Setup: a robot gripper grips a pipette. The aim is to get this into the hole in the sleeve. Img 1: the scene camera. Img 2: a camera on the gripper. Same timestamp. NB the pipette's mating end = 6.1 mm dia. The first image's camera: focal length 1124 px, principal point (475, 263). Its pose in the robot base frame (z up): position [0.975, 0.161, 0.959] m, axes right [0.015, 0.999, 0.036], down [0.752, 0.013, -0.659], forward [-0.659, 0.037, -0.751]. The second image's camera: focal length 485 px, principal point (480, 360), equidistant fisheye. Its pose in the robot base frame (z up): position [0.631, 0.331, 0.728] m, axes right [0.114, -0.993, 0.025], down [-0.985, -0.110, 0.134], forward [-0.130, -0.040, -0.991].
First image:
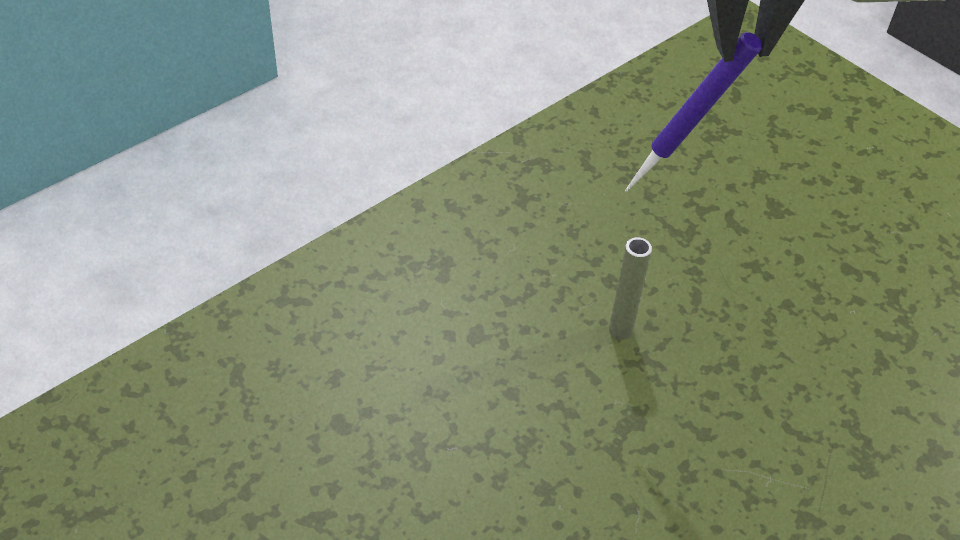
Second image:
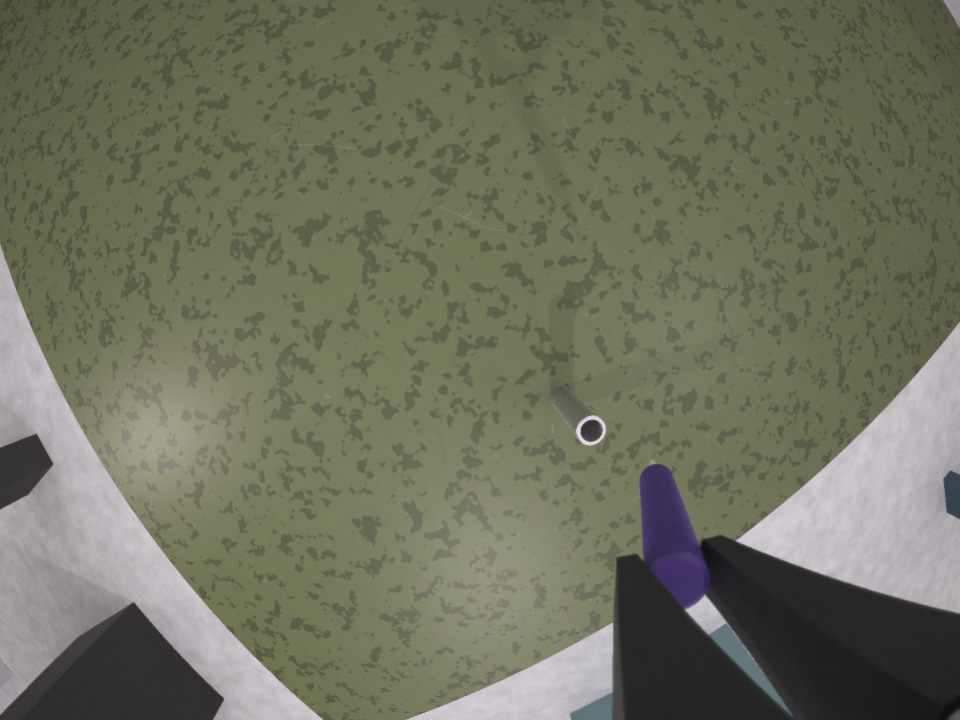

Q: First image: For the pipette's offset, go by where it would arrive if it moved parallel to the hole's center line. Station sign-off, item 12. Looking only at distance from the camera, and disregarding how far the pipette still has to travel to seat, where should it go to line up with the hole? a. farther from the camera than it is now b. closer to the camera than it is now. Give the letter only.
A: a

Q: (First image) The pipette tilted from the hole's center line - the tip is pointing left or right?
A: Left

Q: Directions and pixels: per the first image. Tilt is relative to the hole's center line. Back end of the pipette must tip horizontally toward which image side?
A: Left

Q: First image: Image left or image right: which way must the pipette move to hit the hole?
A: Image right

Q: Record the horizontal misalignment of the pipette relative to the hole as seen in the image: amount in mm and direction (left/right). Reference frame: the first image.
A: 12.1 mm left

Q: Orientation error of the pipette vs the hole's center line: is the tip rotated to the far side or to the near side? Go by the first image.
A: Far side
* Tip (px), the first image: (626, 190)
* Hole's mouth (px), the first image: (639, 246)
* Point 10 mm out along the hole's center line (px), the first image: (641, 233)
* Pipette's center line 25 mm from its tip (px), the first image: (651, 160)
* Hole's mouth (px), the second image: (591, 430)
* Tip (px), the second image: (651, 460)
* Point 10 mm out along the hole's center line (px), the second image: (597, 437)
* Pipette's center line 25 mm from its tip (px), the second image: (654, 474)
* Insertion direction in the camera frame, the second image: [-0.03, -0.13, 0.99]
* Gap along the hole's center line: 42.8 mm
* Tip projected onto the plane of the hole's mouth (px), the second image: (618, 430)
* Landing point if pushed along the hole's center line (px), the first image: (615, 248)

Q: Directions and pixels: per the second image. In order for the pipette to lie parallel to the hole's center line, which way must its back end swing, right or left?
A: Right
